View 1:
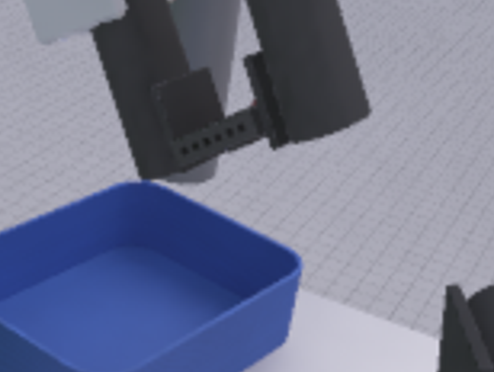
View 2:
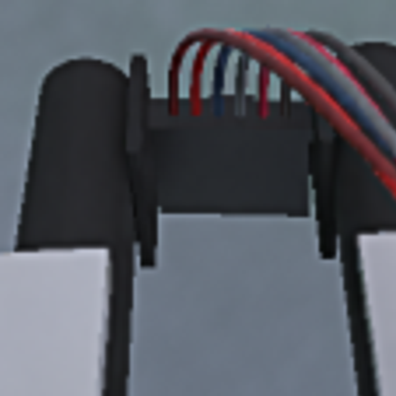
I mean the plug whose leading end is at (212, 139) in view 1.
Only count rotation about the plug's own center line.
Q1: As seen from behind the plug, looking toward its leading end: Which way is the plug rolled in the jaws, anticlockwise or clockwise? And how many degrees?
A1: clockwise, 6°

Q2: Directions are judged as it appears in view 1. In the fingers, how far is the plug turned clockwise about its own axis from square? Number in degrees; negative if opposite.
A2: -6

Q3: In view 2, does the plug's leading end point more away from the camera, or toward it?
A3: away
